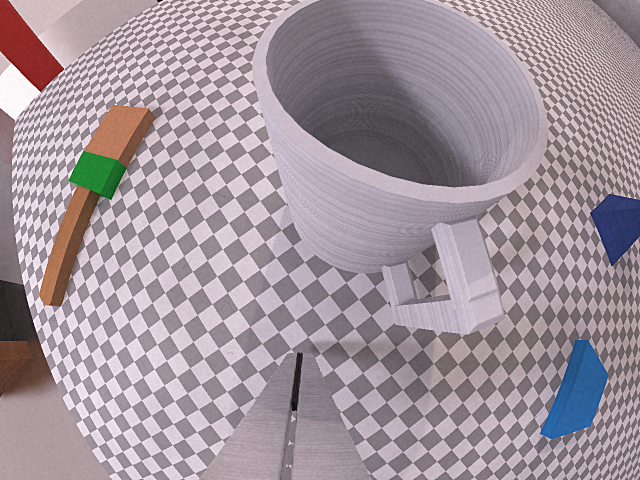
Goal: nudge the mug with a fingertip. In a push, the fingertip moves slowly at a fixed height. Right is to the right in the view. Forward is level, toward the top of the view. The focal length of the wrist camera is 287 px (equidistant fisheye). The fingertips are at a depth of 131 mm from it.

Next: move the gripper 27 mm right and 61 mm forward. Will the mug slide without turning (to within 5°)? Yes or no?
Yes

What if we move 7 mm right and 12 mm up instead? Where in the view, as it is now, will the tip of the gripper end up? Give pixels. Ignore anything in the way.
[313, 360]

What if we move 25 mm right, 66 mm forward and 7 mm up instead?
[351, 220]

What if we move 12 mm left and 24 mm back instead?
[276, 401]

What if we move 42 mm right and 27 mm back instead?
[385, 405]
